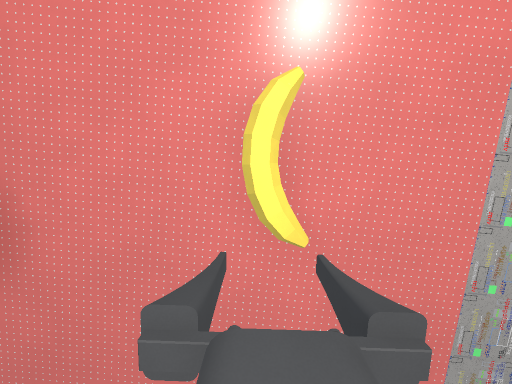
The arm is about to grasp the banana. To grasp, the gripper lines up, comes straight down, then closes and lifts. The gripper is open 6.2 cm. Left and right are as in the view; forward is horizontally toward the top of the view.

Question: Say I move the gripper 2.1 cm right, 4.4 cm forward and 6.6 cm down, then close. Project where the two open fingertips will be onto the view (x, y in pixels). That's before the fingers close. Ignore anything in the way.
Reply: (258, 188) and (322, 189)

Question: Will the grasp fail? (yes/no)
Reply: yes
